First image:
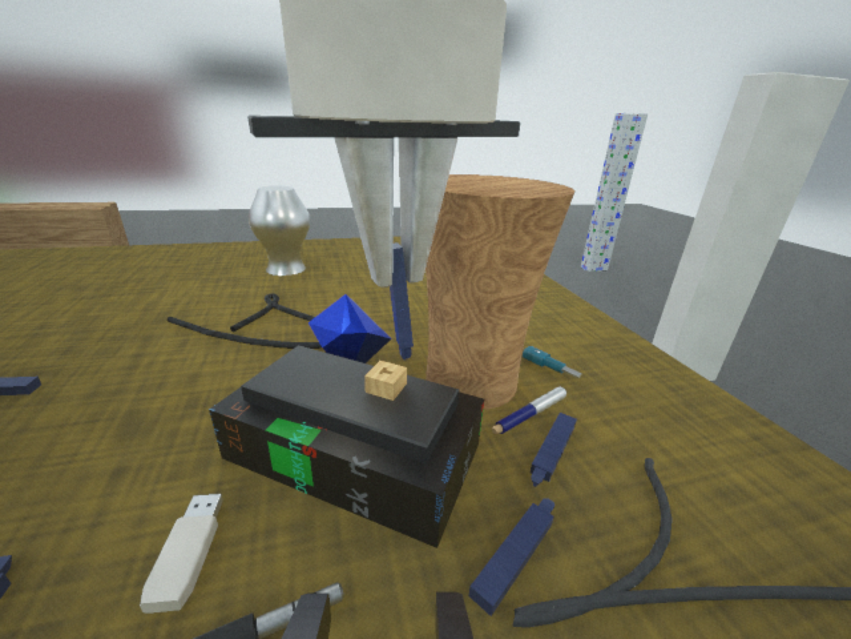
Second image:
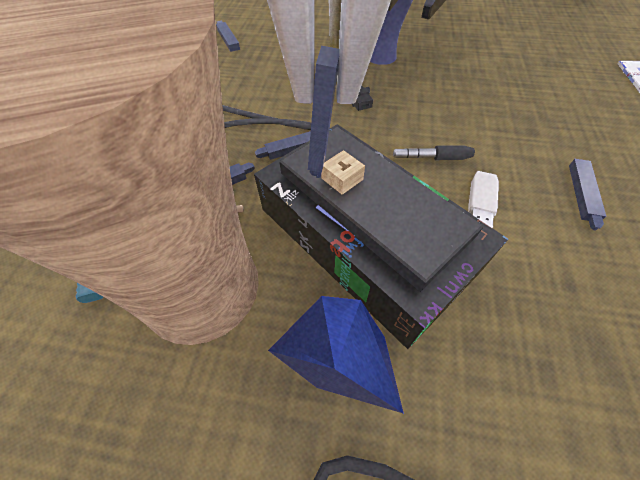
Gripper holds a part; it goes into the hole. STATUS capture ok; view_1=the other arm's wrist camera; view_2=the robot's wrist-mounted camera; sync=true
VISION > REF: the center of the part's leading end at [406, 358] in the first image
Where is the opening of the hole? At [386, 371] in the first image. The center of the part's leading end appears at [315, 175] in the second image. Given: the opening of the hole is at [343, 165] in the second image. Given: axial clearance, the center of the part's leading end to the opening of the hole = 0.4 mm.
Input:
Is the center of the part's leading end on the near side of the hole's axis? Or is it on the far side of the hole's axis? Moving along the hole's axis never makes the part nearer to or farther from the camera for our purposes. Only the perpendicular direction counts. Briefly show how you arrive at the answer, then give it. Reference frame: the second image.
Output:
The second image: tip at [315, 175], hole at [343, 165]
The first image: tip at [406, 358], hole at [386, 371]
Let g be the gap along the axis, d the offset away from the second image's camera, and s the offset to the right in the second image
s ≈ -13.3 mm
In the second image it looks -5.2 mm out along the axis: 0.73 g + 0.68 d + 0.04 s = -5.2
In the first image it looks 6.7 mm out along the axis: 0.83 g - 0.53 d - 0.18 s = 6.7
Solving: g = 0.5 mm, d = -7.4 mm
Final answer: Near side
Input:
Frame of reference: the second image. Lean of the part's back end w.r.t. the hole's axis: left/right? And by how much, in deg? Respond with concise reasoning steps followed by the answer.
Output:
Tip at [315, 175]
50 mm back along its center line: [326, 79]
If it were straight, that would be at [312, 71]
The difference has a component of 14.3 px right
At about 2.89 px/mm, that's 14.3 / 2.89 = 4.9 mm
Its back end leans asin(4.9 / 50) = 6° that way, so its tip points left
Final answer: 6 deg right
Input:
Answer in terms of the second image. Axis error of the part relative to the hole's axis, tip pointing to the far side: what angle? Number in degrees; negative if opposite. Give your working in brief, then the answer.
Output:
Tip at [315, 175]
50 mm back along its center line: [326, 79]
If it were straight, that would be at [312, 71]
The difference has a component of 6.3 px to the near side
At about 1.6 px/mm, that's 6.3 / 1.6 = 3.9 mm
Its back end leans asin(3.9 / 50) = 4° that way, so its tip points to the far side
Final answer: 4
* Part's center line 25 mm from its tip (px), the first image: [401, 313]
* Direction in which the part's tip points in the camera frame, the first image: [0.08, 0.90, 0.42]
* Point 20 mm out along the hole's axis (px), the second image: [345, 131]
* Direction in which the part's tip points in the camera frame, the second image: [-0.09, 0.48, 0.87]
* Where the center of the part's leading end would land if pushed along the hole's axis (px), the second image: [315, 175]
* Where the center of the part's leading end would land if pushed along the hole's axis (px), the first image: [406, 358]
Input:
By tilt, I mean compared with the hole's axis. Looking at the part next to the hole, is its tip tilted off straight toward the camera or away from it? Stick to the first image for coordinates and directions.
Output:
Its tip is tilted off toward the camera.
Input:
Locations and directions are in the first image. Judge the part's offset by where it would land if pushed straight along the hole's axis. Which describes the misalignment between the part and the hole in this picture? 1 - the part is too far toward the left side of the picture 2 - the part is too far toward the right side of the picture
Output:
2
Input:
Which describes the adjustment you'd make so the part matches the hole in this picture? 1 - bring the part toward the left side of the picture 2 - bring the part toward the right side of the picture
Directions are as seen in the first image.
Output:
1
